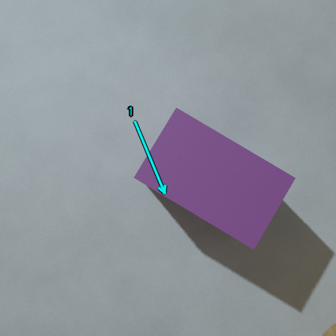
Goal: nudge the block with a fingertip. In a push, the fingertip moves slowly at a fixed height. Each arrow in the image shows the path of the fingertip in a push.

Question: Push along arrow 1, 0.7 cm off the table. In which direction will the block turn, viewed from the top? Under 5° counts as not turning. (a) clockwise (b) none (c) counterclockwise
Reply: c
